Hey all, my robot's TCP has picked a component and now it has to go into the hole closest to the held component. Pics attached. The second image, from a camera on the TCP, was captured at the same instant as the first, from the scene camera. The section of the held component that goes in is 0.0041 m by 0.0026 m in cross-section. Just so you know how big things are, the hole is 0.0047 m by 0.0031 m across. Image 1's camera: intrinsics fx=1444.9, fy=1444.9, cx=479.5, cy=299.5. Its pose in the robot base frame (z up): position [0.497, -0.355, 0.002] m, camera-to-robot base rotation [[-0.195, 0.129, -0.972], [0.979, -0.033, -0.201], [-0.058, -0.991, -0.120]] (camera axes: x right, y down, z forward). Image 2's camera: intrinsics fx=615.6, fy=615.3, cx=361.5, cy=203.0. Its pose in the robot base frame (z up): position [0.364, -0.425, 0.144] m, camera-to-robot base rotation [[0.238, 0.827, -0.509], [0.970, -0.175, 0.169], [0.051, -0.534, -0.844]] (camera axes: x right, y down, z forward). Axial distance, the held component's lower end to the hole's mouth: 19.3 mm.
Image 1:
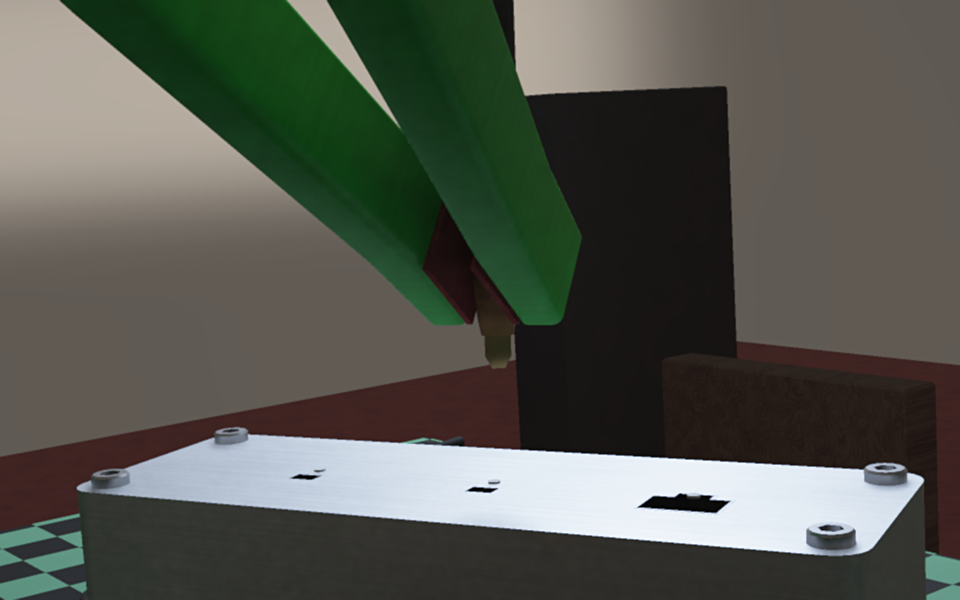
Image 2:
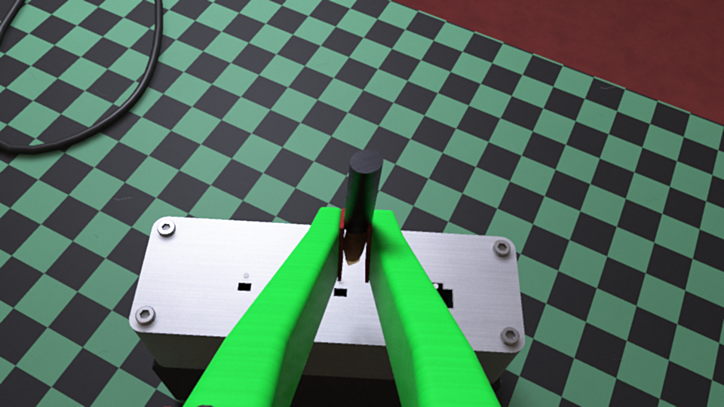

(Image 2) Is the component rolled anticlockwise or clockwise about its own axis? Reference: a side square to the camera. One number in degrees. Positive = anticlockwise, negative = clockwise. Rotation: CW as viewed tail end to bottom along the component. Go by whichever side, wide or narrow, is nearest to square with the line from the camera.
31
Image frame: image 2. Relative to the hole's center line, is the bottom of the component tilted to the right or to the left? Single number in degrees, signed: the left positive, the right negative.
2
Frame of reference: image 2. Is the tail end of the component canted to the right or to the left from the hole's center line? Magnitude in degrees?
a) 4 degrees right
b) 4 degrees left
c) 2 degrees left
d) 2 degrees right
d
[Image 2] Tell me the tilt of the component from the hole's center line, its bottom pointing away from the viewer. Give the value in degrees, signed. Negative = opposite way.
1
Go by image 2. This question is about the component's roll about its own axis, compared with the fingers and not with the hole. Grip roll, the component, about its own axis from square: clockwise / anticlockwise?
Anticlockwise
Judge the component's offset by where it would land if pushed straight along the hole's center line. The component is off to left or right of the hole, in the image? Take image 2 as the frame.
Right
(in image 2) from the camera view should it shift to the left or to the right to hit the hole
to the left
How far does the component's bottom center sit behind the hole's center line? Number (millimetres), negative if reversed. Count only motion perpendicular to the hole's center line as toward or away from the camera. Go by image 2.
2
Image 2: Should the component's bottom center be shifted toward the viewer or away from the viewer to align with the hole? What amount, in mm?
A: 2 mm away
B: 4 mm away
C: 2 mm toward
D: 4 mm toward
C
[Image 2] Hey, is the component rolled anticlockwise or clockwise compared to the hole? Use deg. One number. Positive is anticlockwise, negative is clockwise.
27
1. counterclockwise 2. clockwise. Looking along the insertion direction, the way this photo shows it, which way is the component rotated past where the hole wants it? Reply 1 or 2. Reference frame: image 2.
1
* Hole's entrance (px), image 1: (481, 489)
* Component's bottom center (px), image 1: (498, 367)
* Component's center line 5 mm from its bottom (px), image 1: (497, 335)
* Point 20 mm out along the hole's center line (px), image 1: (474, 364)
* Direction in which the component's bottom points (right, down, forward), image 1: [0.04, 0.99, 0.14]
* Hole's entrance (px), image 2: (340, 292)
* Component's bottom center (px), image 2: (351, 262)
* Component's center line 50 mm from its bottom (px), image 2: (364, 176)
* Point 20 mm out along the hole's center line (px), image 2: (341, 266)
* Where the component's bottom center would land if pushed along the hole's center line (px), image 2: (349, 287)
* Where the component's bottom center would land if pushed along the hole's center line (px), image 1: (505, 488)
